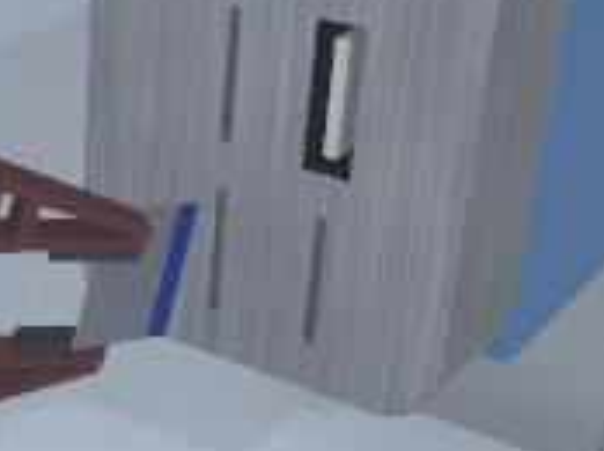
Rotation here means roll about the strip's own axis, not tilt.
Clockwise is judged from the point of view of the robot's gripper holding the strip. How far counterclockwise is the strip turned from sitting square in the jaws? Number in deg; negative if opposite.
17

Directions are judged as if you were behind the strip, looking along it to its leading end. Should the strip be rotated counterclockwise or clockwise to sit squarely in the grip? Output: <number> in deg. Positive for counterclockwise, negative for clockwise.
-17

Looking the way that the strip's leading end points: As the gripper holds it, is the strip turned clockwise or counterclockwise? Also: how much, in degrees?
Counterclockwise, 17 degrees
